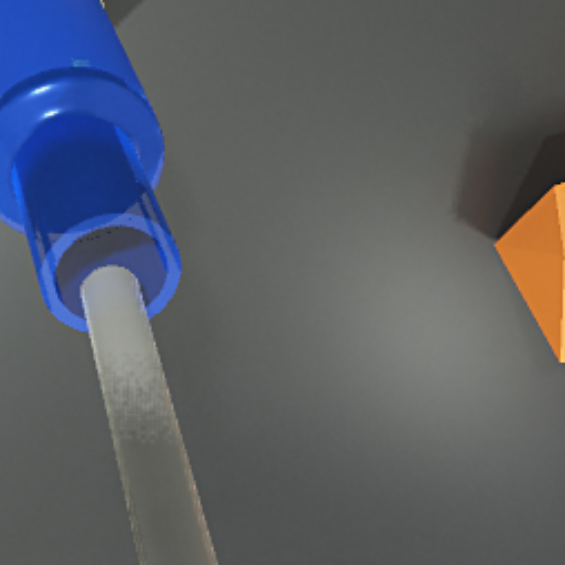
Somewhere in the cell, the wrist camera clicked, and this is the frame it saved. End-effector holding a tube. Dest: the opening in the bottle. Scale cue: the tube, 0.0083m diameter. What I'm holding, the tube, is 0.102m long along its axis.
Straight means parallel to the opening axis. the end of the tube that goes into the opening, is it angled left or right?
right
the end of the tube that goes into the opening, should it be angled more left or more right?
left
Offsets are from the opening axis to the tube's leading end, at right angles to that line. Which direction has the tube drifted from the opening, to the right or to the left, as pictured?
It has drifted to the left.
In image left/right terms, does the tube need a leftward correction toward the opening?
No
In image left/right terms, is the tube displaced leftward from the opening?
Yes
